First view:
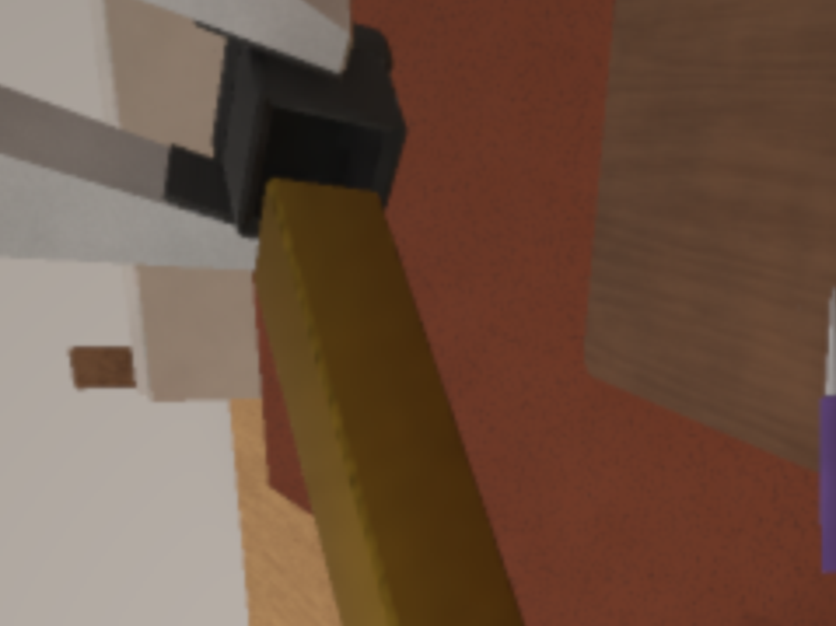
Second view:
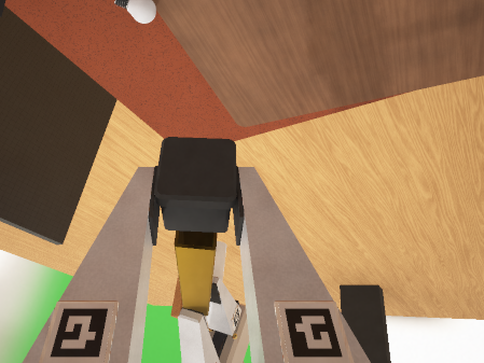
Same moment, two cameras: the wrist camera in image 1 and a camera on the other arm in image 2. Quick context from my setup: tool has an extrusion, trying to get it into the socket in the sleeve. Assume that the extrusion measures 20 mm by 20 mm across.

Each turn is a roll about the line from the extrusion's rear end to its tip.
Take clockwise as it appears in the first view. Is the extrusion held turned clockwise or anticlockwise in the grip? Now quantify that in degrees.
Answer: 19.1° clockwise
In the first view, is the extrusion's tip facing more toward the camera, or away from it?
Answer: Away
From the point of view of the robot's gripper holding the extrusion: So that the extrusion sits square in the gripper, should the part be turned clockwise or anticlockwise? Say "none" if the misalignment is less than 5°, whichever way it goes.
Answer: Anticlockwise
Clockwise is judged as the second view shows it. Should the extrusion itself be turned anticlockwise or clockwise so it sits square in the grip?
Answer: Clockwise
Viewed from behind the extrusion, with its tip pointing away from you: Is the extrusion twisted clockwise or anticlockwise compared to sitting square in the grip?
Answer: Clockwise
